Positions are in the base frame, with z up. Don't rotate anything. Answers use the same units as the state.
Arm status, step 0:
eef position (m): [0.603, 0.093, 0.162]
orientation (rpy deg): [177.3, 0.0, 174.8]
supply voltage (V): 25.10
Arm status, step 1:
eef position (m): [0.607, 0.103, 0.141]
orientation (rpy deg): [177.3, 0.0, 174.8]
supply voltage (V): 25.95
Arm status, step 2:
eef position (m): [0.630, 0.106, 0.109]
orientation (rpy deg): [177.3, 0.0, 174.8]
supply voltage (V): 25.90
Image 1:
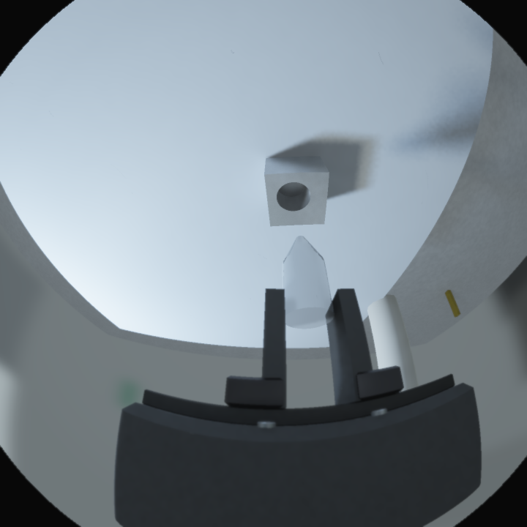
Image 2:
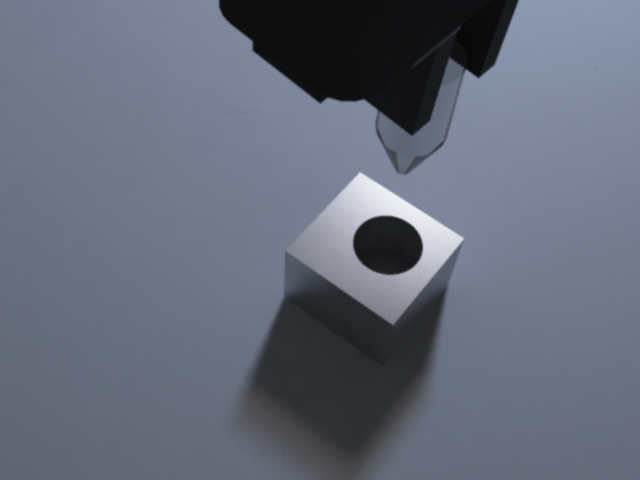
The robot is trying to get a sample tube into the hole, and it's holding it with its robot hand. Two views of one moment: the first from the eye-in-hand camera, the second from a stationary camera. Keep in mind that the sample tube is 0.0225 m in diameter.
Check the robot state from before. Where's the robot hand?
[0.630, 0.106, 0.109]
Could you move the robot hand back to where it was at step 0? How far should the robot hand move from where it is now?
[-0.027, -0.013, 0.053]
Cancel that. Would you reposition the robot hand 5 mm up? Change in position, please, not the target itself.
[0.000, 0.000, 0.005]
